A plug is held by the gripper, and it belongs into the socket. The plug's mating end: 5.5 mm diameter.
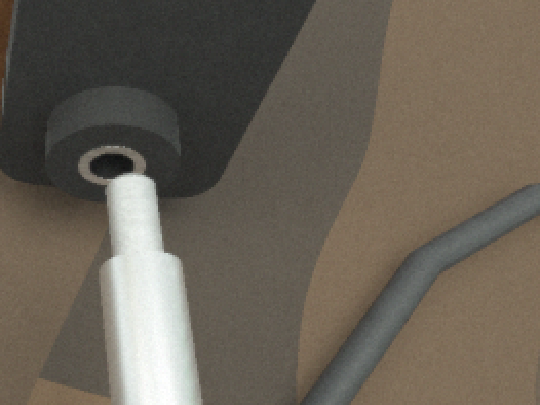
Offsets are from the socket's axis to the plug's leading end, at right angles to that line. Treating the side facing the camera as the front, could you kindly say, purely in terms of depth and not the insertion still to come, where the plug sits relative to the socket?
In front of it

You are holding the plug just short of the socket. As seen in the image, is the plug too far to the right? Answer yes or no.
Yes

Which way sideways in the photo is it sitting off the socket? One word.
right

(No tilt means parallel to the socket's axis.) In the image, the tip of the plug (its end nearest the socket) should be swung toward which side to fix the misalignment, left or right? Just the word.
right

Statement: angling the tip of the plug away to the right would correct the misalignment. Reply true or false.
true

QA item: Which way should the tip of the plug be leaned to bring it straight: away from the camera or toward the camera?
The tip should be leaned 3.9° away from the camera.

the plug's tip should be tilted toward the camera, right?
no

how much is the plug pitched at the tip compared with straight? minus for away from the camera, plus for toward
+3.9°
